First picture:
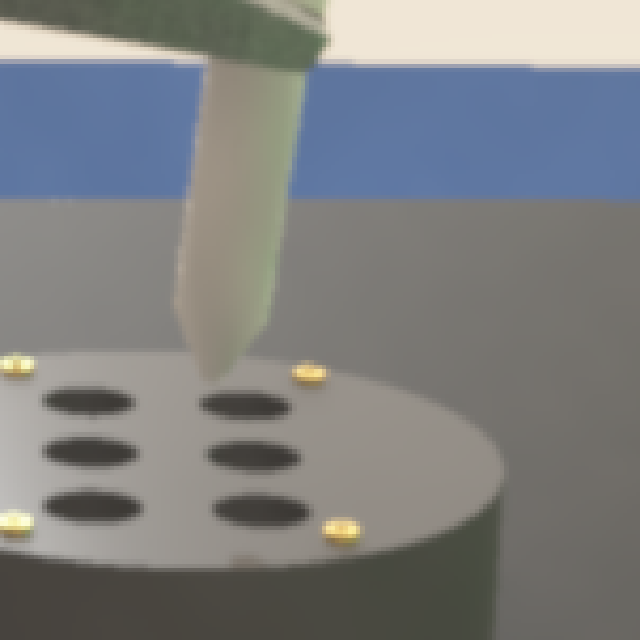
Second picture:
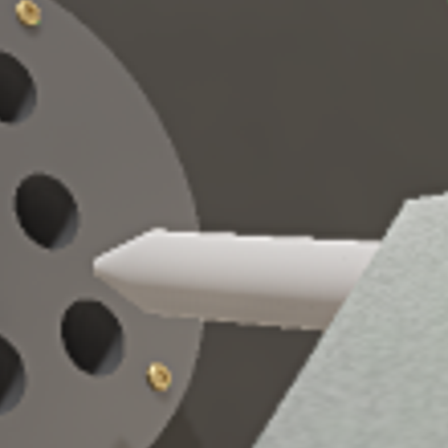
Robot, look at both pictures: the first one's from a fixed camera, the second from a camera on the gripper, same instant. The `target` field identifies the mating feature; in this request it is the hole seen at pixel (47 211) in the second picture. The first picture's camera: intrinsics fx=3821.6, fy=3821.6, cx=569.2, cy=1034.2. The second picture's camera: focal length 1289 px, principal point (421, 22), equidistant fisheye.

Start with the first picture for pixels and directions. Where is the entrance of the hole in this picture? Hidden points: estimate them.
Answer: (253, 456)
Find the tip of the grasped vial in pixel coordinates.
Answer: (211, 376)
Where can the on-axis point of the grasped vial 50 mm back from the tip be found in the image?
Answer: (249, 113)
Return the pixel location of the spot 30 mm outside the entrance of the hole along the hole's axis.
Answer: (259, 279)
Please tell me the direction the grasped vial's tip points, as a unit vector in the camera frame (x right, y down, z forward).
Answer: [-0.18, 0.67, 0.72]
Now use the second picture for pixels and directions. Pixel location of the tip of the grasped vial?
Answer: (99, 267)
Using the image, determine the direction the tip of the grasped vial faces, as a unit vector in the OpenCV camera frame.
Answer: [-0.88, 0.05, 0.47]
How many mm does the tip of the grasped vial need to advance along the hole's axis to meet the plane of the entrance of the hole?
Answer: 18.4 mm
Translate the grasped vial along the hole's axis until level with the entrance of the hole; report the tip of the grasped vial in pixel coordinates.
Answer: (43, 292)
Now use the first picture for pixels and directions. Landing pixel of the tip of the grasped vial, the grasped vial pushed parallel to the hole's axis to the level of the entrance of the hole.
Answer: (208, 485)
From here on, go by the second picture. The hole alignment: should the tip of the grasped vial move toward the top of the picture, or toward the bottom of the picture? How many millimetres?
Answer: up, 14.0 mm
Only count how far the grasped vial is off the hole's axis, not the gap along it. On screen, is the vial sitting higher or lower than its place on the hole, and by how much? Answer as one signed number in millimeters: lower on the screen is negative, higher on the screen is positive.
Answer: -14.0 mm
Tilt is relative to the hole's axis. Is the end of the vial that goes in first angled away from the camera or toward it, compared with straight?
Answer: toward
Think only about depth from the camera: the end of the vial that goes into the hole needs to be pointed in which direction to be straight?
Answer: Away from the camera
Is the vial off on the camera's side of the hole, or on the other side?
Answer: the camera's side
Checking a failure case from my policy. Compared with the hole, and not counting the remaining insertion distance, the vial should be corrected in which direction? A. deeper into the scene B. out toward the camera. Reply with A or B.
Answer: A
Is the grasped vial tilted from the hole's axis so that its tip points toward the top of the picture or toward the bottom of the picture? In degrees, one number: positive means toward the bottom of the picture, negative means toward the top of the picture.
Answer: -21
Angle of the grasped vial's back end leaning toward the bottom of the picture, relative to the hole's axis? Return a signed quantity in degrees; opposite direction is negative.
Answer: 21
